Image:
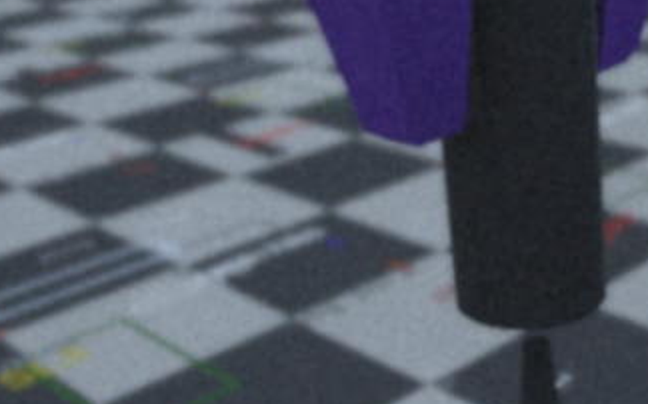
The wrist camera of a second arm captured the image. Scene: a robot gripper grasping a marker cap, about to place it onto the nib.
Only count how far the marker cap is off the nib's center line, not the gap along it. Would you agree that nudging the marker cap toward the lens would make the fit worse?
Yes
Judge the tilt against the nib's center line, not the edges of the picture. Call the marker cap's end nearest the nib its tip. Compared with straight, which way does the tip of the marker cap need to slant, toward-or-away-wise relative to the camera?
Away from the camera
